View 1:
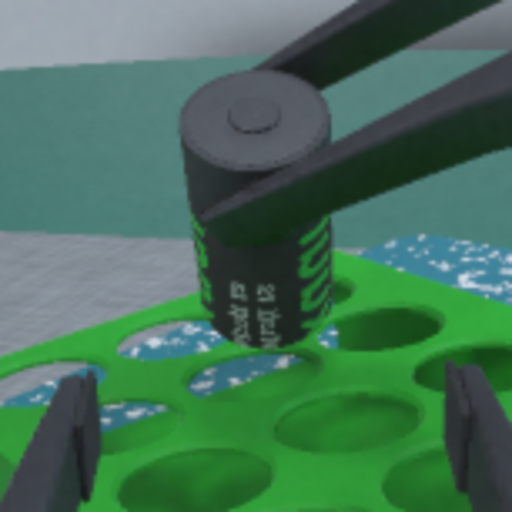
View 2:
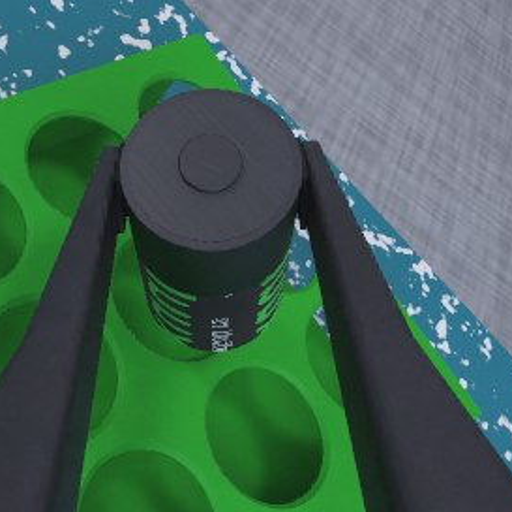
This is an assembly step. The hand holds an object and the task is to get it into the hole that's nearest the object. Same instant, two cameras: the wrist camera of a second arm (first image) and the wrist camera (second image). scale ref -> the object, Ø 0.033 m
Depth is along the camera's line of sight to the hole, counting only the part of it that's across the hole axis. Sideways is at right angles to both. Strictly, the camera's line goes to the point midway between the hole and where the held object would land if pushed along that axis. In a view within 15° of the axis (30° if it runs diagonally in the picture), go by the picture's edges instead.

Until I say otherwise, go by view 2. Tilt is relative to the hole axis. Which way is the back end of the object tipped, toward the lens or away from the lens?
Toward the lens

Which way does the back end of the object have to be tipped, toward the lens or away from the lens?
Away from the lens

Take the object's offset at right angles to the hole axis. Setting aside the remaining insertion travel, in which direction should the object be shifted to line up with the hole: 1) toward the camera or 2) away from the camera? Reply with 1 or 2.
2

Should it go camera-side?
No.

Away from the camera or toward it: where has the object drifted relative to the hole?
Toward it

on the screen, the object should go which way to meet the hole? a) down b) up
b

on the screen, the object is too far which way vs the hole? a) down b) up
a

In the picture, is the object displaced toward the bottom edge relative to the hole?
Yes
